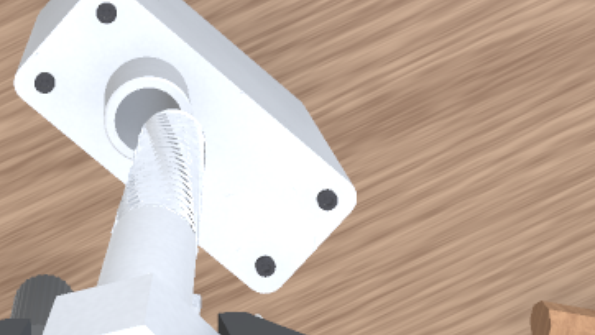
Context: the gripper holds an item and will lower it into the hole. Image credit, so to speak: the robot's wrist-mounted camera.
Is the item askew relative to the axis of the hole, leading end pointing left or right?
right
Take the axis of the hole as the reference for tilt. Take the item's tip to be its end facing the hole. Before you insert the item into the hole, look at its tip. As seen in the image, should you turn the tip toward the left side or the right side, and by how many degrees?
The left side, 7.2 degrees
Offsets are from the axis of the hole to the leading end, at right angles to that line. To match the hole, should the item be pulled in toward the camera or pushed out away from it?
Pulled in
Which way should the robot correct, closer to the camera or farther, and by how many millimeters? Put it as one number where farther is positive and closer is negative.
-2.3 mm
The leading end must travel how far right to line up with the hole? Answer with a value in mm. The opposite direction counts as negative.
-3.9
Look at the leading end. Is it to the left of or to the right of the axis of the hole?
right
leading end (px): (173, 140)
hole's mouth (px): (148, 120)
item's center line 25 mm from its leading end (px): (161, 200)
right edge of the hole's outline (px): (182, 116)
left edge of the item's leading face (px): (141, 143)
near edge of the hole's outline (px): (144, 88)
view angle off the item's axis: 21.0°
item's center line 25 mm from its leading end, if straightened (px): (183, 200)
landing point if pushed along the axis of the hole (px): (171, 130)
